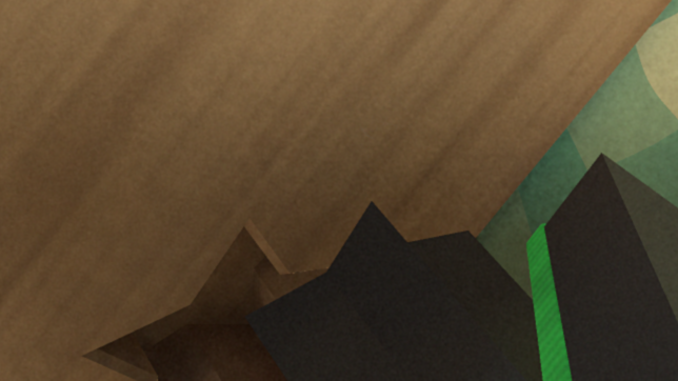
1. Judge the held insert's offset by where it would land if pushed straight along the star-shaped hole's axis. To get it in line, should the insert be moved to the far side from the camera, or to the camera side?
To the far side from the camera, 4.6 mm.
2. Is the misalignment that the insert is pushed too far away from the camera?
No
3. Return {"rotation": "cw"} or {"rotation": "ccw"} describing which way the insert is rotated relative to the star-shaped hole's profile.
{"rotation": "ccw"}
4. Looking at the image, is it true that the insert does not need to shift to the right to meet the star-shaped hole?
Yes
